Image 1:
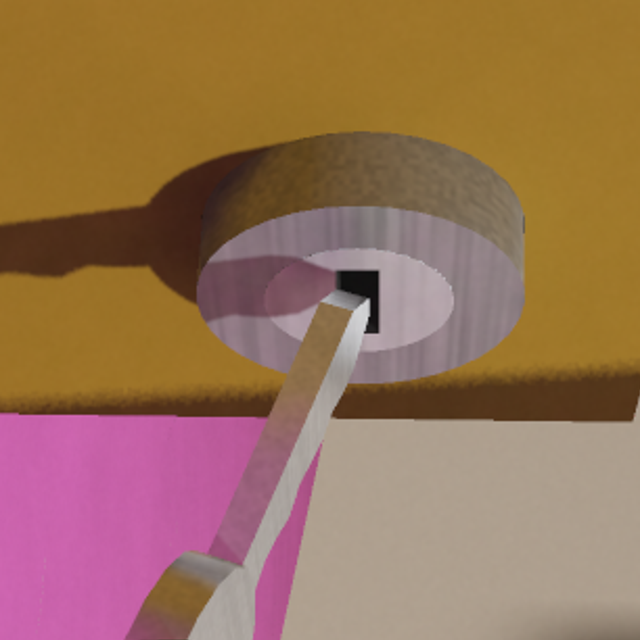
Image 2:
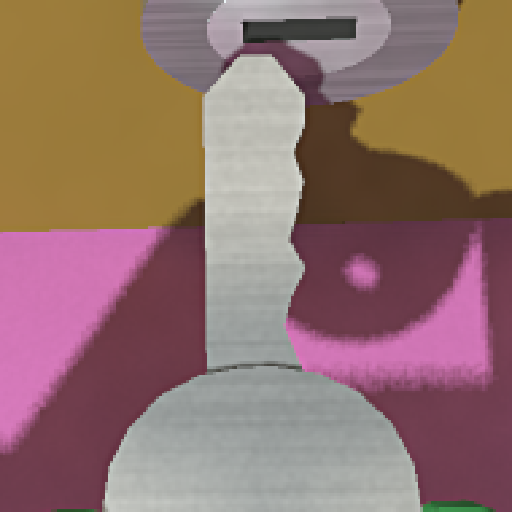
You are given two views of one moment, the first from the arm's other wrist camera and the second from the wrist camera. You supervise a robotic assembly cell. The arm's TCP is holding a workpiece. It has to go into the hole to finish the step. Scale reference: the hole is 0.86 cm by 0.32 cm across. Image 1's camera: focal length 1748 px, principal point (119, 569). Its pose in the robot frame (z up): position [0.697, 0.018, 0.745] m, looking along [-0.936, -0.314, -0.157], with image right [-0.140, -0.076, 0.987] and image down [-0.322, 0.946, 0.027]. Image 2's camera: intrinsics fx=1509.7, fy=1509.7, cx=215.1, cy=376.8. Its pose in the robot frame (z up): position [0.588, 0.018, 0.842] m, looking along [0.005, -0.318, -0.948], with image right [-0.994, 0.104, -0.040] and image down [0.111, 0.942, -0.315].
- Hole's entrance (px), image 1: (358, 302)
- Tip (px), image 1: (352, 302)
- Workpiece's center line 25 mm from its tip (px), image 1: (220, 602)
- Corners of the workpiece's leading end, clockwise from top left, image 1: (336, 289), (368, 298), (368, 316), (336, 307)
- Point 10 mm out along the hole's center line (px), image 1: (353, 421)
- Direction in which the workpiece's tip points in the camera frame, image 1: [0.40, -0.85, 0.34]
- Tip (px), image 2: (255, 58)
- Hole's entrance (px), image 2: (298, 29)
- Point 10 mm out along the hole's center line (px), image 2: (302, 148)
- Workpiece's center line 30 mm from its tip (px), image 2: (260, 456)
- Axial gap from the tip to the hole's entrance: 2.2 mm
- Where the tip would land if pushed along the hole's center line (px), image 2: (255, 33)
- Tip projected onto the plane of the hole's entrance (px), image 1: (353, 277)
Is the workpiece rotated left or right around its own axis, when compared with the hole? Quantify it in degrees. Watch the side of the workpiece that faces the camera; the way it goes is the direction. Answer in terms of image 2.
0°
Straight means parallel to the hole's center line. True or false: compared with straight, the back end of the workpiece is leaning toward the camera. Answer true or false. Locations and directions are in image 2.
false
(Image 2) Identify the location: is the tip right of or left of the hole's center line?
Left
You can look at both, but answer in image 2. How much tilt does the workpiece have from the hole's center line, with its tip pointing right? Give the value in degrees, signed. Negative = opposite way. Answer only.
1
